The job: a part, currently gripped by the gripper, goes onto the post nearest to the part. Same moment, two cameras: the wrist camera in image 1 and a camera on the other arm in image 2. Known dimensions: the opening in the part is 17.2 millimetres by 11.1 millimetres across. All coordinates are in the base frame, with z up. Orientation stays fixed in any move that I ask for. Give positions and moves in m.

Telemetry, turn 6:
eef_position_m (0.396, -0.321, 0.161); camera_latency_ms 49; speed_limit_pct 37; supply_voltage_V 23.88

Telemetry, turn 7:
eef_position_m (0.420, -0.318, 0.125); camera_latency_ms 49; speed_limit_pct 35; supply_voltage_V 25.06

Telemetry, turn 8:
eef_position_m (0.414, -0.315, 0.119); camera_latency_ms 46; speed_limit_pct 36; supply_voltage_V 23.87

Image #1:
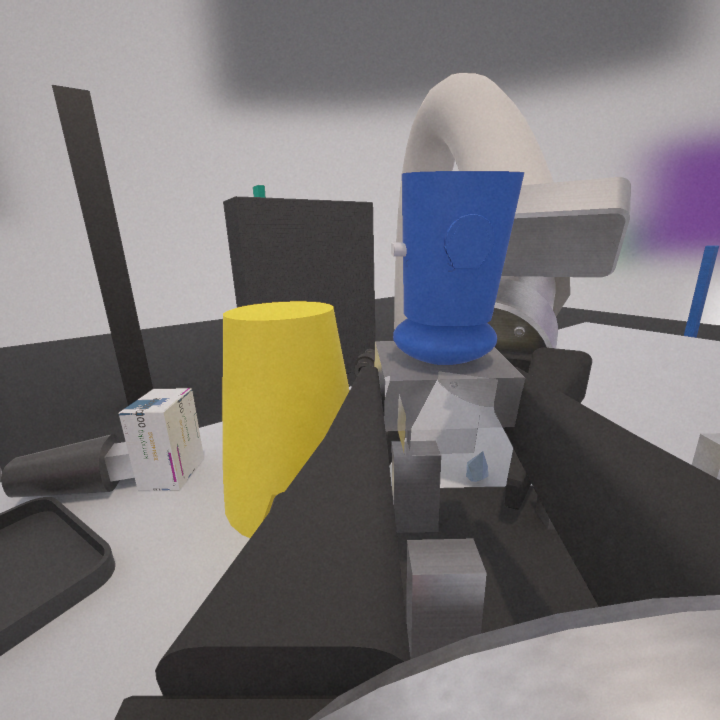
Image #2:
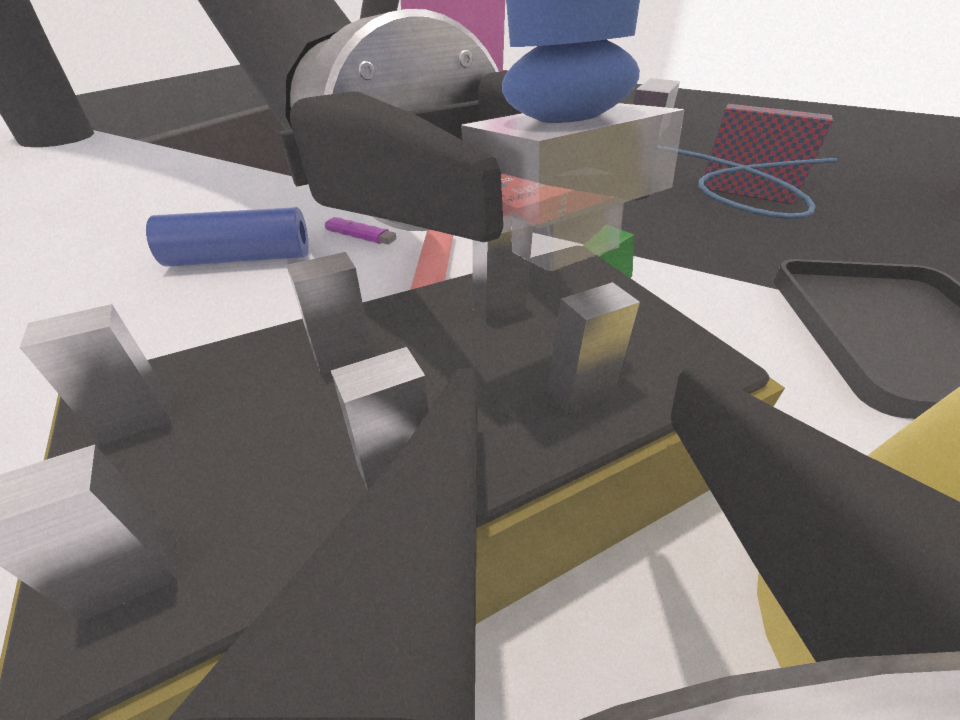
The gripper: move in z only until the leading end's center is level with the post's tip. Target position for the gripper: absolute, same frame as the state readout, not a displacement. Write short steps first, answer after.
Now at (0.414, -0.315, 0.119)
Move by (0.000, 0.000, -0.009)
x: 0.414 + 0.000 = 0.414
y: -0.315 + 0.000 = -0.315
z: 0.119 - 0.009 = 0.110
Answer: (0.414, -0.315, 0.110)

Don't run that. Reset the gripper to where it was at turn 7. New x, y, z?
(0.420, -0.318, 0.125)
